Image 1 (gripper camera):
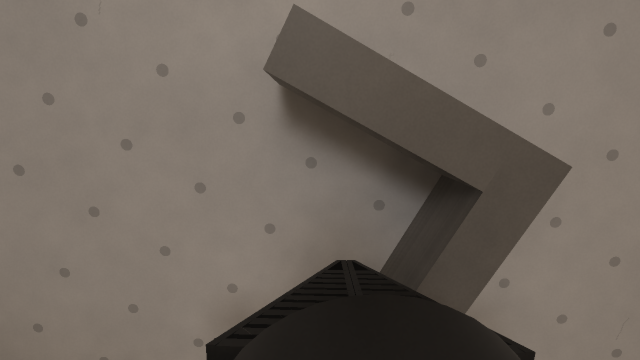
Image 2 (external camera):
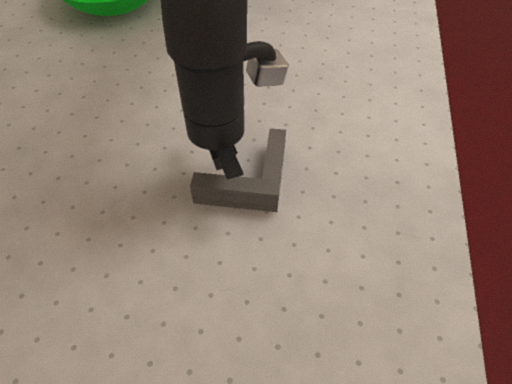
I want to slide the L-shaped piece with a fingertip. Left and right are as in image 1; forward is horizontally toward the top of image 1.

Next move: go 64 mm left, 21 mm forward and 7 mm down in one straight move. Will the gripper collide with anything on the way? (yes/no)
no
